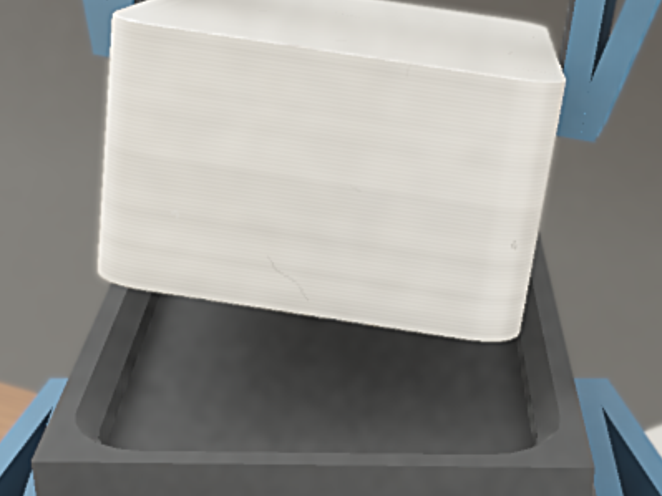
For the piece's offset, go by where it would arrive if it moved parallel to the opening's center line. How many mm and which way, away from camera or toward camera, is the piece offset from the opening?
5.6 mm away from the camera.
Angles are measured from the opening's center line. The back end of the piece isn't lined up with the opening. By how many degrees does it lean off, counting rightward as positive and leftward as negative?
+8°
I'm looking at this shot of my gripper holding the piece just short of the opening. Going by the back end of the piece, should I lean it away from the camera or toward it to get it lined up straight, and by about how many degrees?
Toward the camera, 7°
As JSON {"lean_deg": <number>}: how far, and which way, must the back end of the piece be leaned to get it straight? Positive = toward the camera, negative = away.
{"lean_deg": 7}
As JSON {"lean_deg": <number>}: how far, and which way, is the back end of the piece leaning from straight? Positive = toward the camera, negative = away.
{"lean_deg": -7}
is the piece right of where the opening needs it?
yes
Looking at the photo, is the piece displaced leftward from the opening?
No
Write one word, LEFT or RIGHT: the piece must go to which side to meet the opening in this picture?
LEFT
